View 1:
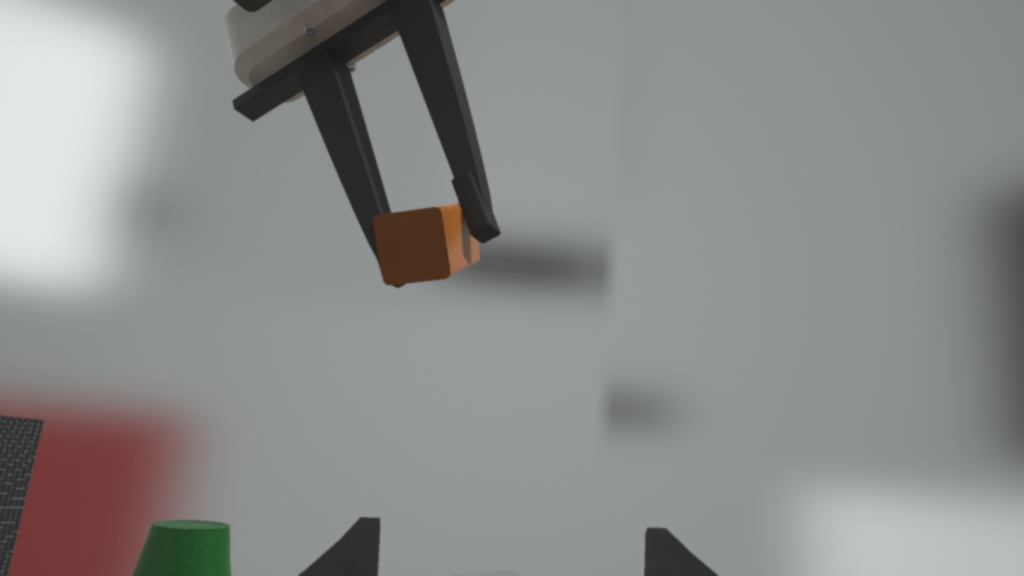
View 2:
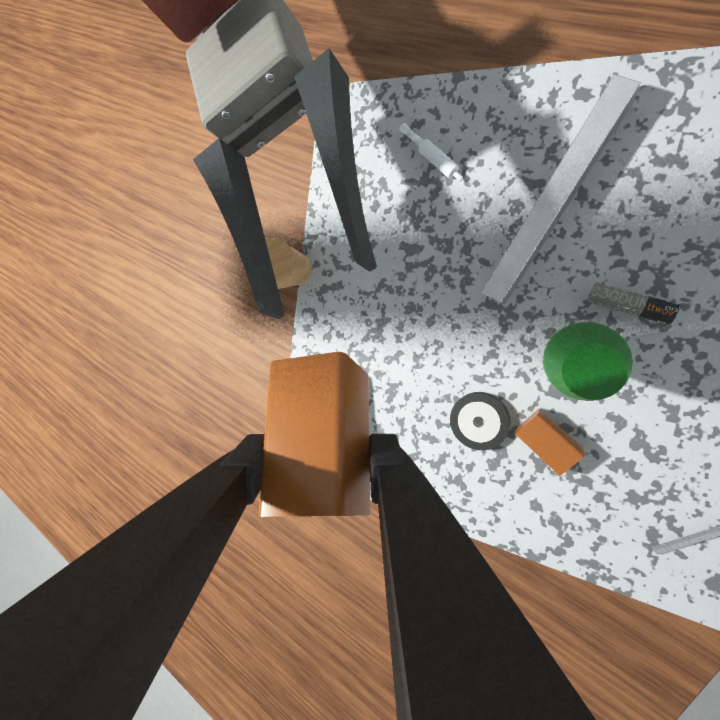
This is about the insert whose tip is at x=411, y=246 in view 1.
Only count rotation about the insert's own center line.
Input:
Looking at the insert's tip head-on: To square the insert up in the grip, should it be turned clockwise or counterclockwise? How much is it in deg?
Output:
counterclockwise, 20°
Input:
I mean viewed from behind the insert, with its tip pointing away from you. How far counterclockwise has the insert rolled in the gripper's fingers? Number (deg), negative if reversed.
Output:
20
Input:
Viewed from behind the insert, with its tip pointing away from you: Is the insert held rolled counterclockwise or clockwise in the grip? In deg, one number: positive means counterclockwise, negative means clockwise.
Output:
20
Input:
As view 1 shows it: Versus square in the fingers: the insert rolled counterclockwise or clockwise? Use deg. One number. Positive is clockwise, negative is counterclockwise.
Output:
20
